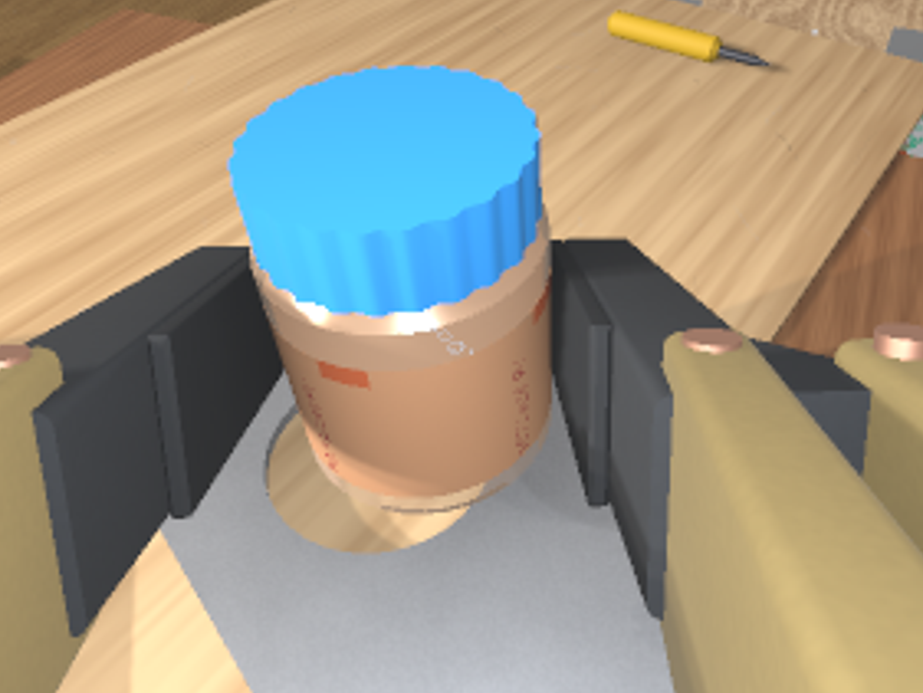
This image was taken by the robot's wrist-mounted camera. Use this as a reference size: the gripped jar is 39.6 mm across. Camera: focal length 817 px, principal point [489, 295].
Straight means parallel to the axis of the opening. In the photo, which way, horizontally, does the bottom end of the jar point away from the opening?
Right
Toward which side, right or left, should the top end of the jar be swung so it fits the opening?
right
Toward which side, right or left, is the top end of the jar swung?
left
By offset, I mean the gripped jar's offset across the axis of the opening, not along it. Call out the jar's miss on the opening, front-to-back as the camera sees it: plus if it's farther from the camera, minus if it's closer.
-8.3 mm
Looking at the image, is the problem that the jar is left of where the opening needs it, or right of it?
It's right of it.
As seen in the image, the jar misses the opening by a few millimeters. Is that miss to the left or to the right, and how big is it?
To the right, 9.9 mm
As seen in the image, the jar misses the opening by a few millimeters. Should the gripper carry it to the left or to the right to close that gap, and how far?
To the left, 9.9 mm
